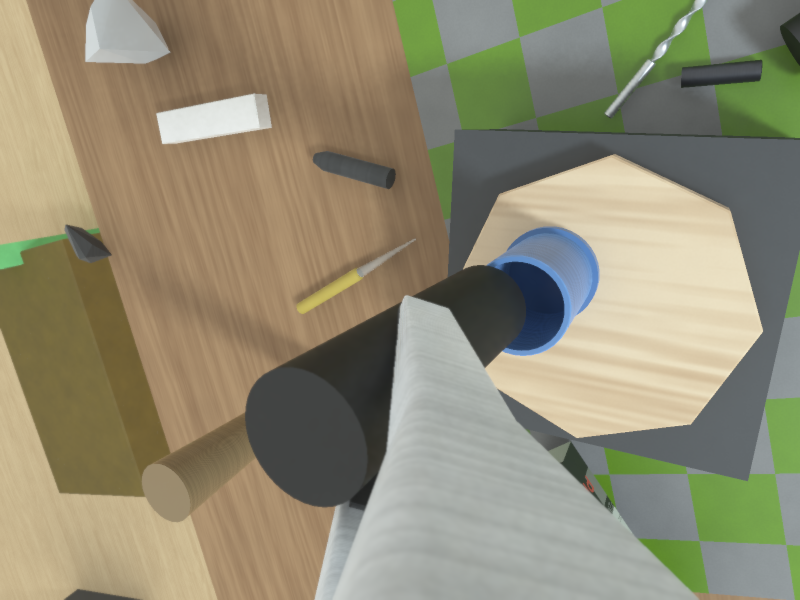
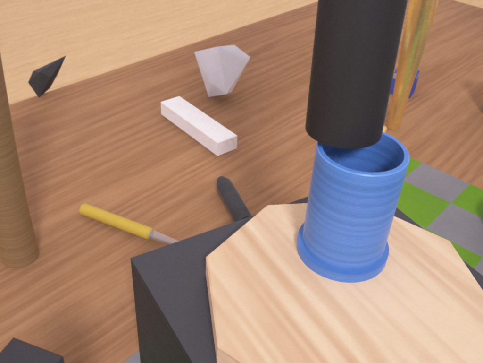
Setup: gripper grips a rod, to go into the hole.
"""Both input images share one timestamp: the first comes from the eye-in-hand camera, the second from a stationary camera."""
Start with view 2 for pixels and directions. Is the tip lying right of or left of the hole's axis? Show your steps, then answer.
Tip at [343, 129], hole at [362, 148]
Gap along the axis ≈ 2.7 mm
Pushed straight in, it lands at [342, 136]
Its miss has a component of 22.9 px left
Scale that way ≈ 2.77 px/mm
Offset = 22.9 / 2.77 = 8.3 mm
Answer: Left
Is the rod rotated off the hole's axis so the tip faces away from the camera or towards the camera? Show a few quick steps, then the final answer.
If it were straight, the rod would be seen about 61° from end-on
It's seen about 63° from end-on
Its tail end leans 63 - 61 = 2° away from the camera, so its tip points towards the camera
Answer: Towards
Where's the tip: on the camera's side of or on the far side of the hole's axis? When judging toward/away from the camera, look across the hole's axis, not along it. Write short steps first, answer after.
View 2: tip at [343, 129], hole at [362, 148]
View 1: tip at [483, 307], hole at [517, 306]
Let g be the gap along the axis, d the offset away from view 2's camera, and s the offset to the right in view 2
s ≈ -8.3 mm
In view 2 it looks 5.5 mm out along the axis: 0.86 g + 0.51 d + 0.01 s = 5.5
In view 1 it looks -7.6 mm across the axis (right is positive): -0.99 d + 0.16 s = -7.6
Solving: g = 2.7 mm, d = 6.3 mm
Answer: Far side
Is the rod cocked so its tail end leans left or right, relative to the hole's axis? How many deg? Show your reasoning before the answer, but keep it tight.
Tip at [343, 129]
30 mm back along its center line: [354, 51]
If it were straight, that would be at [357, 53]
The difference has a component of 3.1 px left
At about 2.99 px/mm, that's 3.1 / 2.99 = 1.0 mm
Its tail end leans asin(1.0 / 30) = 2° that way, so its tip points right
Answer: 2° left
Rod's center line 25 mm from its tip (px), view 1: [452, 329]
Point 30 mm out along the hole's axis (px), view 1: [489, 335]
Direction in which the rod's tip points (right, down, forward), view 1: [0.47, -0.24, 0.85]
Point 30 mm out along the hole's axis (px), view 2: [379, 71]
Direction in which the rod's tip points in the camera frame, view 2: [-0.02, 0.83, 0.55]
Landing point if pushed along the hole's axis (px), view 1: [486, 305]
